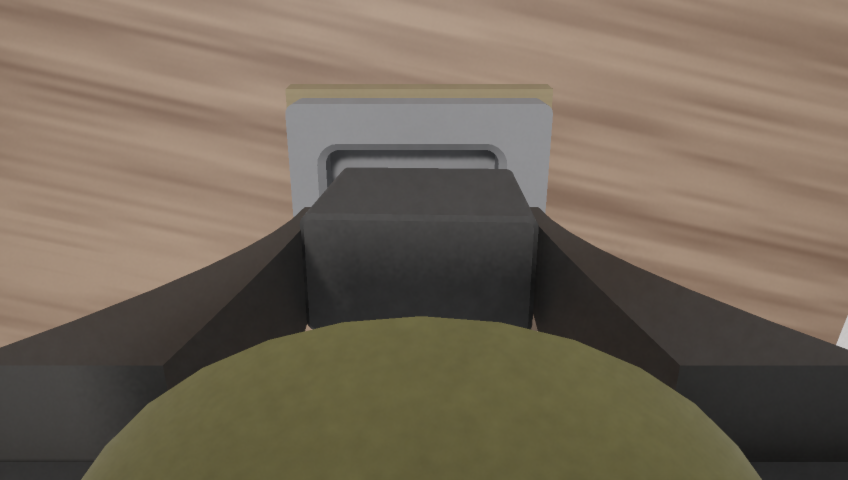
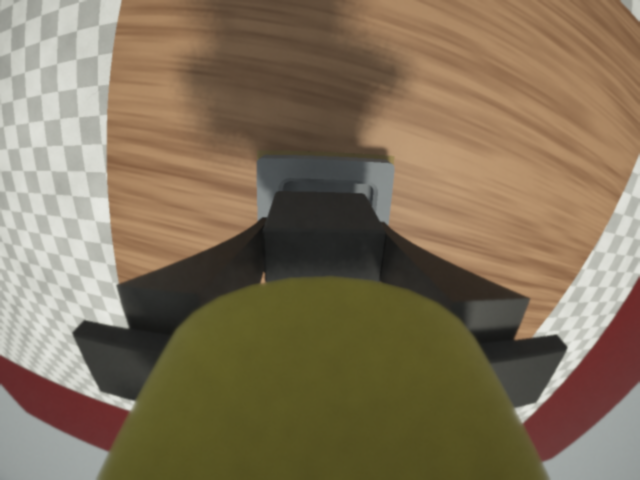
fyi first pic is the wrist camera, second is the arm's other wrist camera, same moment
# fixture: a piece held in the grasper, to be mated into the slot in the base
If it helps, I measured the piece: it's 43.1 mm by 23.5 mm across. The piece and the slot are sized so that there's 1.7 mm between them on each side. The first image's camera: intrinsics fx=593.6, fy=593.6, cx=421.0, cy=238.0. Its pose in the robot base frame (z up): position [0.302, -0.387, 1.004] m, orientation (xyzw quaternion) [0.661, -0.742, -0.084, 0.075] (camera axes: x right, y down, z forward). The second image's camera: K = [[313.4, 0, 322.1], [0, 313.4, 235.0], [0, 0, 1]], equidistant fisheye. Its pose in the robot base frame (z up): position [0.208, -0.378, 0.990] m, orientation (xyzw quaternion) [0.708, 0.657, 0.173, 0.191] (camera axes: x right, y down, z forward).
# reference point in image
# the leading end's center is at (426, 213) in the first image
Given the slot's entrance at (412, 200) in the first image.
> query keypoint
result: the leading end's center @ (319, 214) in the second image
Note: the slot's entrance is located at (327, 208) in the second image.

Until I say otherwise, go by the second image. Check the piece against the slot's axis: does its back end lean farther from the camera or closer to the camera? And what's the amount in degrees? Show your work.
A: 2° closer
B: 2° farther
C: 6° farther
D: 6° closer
If it were straight, the piece would be seen about 19° from end-on
It's seen about 21° from end-on
Its back end leans 21 - 19 = 2° farther from the camera, so its leading end points closer to the camera
Final answer: B

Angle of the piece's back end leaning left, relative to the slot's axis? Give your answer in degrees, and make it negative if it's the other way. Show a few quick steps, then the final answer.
Leading end at (319, 214)
30 mm back along its center line: (322, 242)
If it were straight, that would be at (319, 239)
The difference has a component of 3.4 px right
At about 2.56 px/mm, that's 3.4 / 2.56 = 1.3 mm
Its back end leans asin(1.3 / 30) = 2° that way, so its leading end points left
Final answer: -2

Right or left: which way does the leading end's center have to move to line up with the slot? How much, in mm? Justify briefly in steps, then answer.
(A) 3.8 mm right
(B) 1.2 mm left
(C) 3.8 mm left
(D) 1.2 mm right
Leading end at (319, 214), slot at (327, 208)
Gap along the axis ≈ 10.4 mm
Pushed straight in, it lands at (320, 208)
Its miss has a component of 7.5 px left
Scale that way ≈ 1.96 px/mm
Offset = 7.5 / 1.96 = 3.8 mm
Final answer: A

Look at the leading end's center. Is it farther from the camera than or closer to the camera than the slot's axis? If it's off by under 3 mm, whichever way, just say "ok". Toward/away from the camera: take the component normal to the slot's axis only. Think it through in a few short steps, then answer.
The second image: leading end at (319, 214), slot at (327, 208)
The first image: leading end at (426, 213), slot at (412, 200)
Let g be the gap along the axis, d the offset away from the second image's camera, and s the offset to the right in the second image
s ≈ -3.8 mm
In the second image it looks 2.6 mm out along the axis: 0.3 g + 0.95 d + 0.04 s = 2.6
In the first image it looks 3.0 mm out along the axis: 0.29 g - 0.95 d + 0.1 s = 3.0
Solving: g = 10.4 mm, d = -0.4 mm
Final answer: ok

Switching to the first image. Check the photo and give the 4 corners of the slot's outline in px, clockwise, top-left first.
(323, 151), (500, 151), (495, 246), (329, 246)

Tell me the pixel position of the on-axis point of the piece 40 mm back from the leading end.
(419, 269)

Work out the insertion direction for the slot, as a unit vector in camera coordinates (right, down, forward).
[0.00, -0.35, 0.94]

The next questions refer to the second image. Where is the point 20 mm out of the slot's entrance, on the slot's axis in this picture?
(328, 222)

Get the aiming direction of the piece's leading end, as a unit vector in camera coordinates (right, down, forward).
[-0.04, -0.42, 0.91]

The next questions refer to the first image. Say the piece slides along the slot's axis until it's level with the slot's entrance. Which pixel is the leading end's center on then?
(426, 201)

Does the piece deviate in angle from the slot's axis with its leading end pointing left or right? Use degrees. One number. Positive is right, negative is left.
+3

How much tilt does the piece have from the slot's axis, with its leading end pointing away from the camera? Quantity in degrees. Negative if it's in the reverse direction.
+2

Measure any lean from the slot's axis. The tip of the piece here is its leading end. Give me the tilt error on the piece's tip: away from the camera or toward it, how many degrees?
Away from the camera, 2°
